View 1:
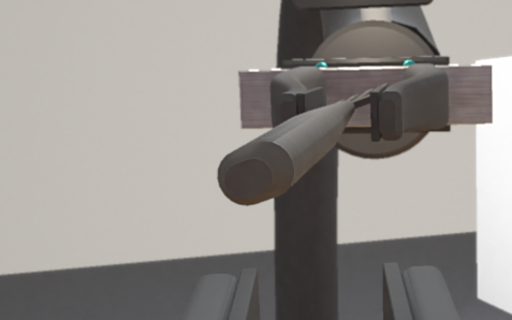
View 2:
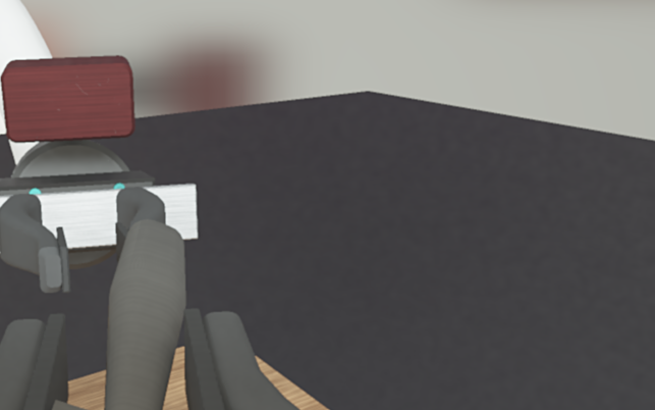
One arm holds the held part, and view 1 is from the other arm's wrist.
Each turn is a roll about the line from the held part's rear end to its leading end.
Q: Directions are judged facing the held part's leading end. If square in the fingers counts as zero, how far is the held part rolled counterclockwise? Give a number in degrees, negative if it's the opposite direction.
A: 19

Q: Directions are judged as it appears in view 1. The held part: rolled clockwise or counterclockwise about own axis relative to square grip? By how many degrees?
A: 19 deg counterclockwise

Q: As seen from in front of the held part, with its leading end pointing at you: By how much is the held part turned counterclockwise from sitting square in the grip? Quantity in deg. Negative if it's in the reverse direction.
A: 19
